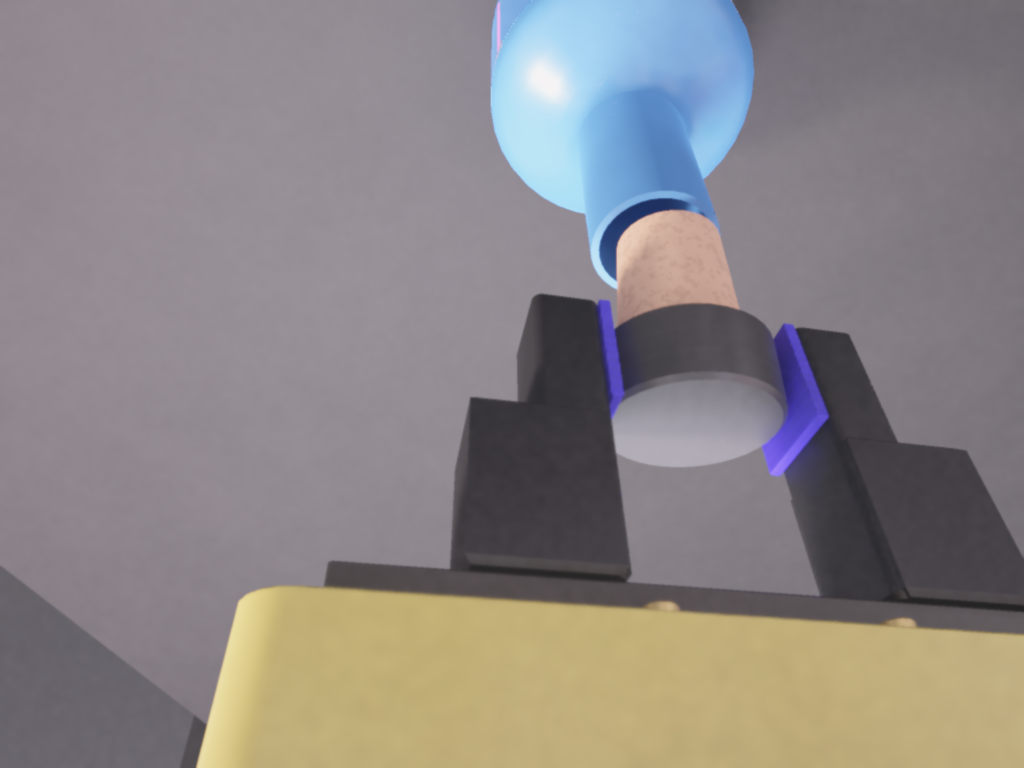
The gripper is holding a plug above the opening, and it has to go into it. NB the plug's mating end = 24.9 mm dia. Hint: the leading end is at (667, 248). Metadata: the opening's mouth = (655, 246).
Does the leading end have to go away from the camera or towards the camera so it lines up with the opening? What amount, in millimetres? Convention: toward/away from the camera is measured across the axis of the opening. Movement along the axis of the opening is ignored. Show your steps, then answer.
Leading end at (667, 248), opening at (655, 246)
Gap along the axis ≈ 3.7 mm
Pushed straight in, it lands at (665, 237)
Its miss has a component of 5.3 px towards the camera
Scale that way ≈ 3.5 px/mm
Offset = 5.3 / 3.5 = 1.5 mm
Answer: 1.5 mm away
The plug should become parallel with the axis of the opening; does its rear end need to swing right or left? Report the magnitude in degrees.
5 deg right
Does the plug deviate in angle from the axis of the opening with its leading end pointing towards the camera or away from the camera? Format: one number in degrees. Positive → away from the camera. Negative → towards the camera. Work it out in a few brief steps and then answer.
If it were straight, the plug would be seen about 39° from end-on
It's seen about 47° from end-on
Its rear end leans 47 - 39 = 8° away from the camera, so its leading end points towards the camera
Answer: -8
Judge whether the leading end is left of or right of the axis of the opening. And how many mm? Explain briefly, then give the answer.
Leading end at (667, 248), opening at (655, 246)
Gap along the axis ≈ 3.7 mm
Pushed straight in, it lands at (665, 237)
Its miss has a component of 11.9 px right
Scale that way ≈ 4.57 px/mm
Offset = 11.9 / 4.57 = 2.6 mm
Answer: 2.6 mm right
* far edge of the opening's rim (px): (665, 287)
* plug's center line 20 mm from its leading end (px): (677, 319)
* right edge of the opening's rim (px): (712, 230)
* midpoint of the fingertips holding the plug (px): (680, 344)
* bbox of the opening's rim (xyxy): [598, 197, 712, 289]
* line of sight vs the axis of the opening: 39 deg
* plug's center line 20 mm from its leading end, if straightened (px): (683, 309)
